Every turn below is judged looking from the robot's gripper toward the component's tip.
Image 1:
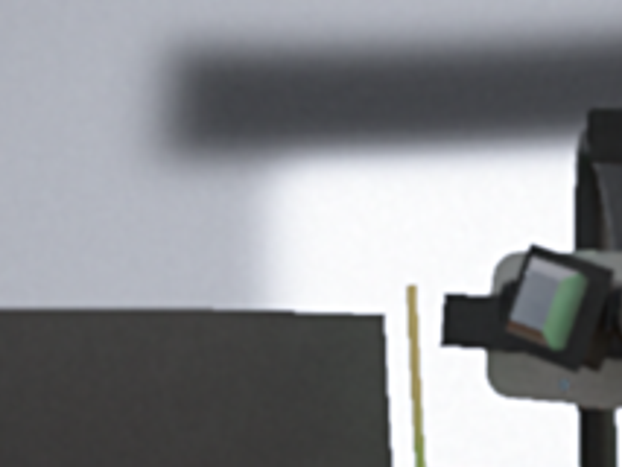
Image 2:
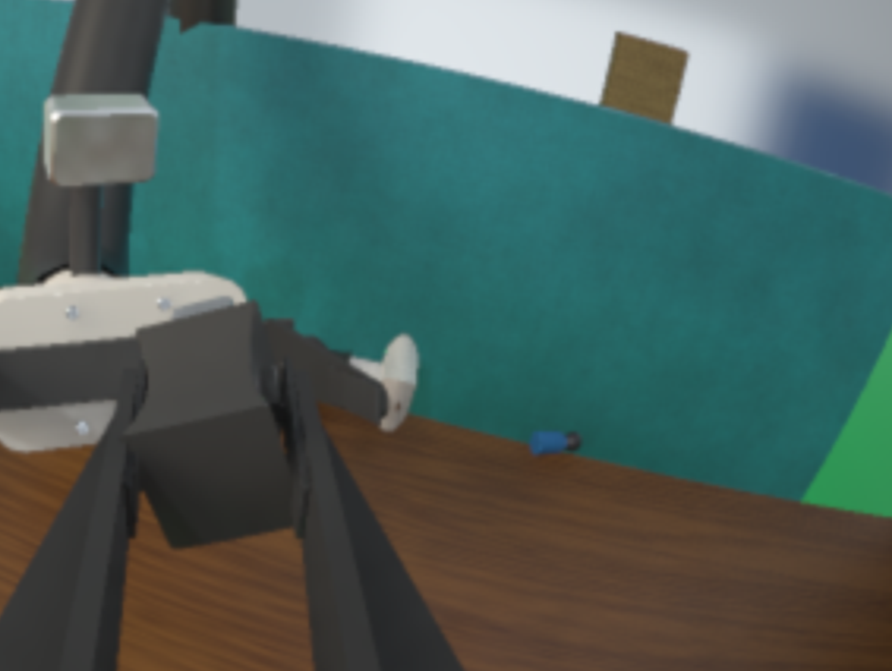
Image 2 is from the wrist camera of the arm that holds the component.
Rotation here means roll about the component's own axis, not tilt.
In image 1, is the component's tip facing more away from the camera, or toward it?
toward
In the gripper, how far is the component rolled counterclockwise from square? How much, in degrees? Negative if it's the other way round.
17
